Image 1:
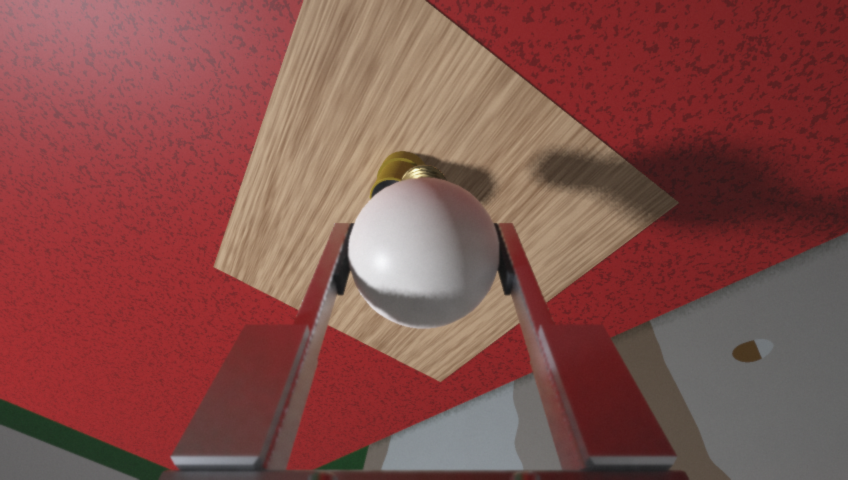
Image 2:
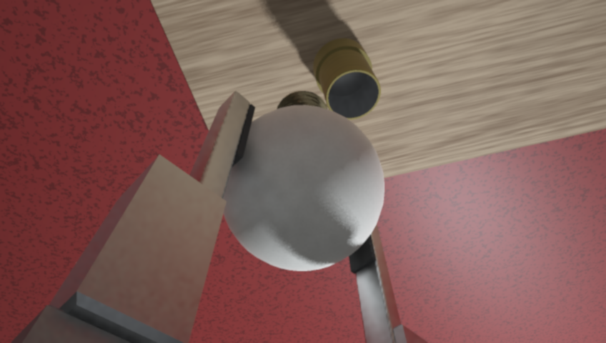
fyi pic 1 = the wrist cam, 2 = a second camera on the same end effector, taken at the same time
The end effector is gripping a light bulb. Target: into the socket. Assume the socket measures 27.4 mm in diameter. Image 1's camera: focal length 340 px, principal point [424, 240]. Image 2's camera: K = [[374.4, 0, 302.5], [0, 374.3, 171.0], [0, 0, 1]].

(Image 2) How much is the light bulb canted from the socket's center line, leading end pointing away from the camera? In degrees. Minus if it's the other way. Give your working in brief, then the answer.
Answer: Leading end at [302, 114]
50 mm back along its center line: [301, 172]
If it were straight, that would be at [315, 180]
The difference has a component of 11.3 px towards the camera
At about 2.02 px/mm, that's 11.3 / 2.02 = 5.6 mm
Its back end leans asin(5.6 / 50) = 6° that way, so its leading end points away from the camera
Answer: 6
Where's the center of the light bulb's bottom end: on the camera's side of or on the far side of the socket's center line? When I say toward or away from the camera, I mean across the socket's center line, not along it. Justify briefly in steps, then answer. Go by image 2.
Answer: Image 2: leading end at [302, 114], socket at [353, 95]
Image 1: leading end at [423, 186], socket at [393, 200]
Let g be the gap along the axis, d the offset away from image 2's camera, and s the offset to the right in image 2
s ≈ -27.6 mm
In image 2 it looks -2.4 mm out along the axis: 0.51 g + 0.85 d + 0.11 s = -2.4
In image 1 it looks 12.1 mm across the axis (right is positive): -1.0 d - 0.06 s = 12.1
Solving: g = 18.7 mm, d = -10.4 mm
Answer: Camera's side
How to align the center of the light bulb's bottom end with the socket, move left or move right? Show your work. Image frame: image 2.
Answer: Leading end at [302, 114], socket at [353, 95]
Gap along the axis ≈ 18.8 mm
Pushed straight in, it lands at [298, 96]
Its miss has a component of 52.3 px left
Scale that way ≈ 1.9 px/mm
Offset = 52.3 / 1.9 = 27.5 mm
Answer: Right
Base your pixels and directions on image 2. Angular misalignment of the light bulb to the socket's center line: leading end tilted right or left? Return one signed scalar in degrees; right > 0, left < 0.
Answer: 4
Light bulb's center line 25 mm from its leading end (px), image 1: [423, 209]
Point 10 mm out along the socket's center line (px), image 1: [389, 208]
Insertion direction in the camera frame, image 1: [0.13, -0.57, 0.81]
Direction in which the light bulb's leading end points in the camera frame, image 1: [0.00, -0.56, 0.83]
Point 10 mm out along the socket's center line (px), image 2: [357, 105]
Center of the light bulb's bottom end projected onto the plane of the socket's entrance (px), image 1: [428, 172]
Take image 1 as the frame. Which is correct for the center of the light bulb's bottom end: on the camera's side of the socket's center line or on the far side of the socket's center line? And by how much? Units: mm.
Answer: 26.0 mm to the camera's side
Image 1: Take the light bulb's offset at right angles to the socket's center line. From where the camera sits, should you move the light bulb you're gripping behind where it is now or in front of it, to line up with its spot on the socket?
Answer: Behind
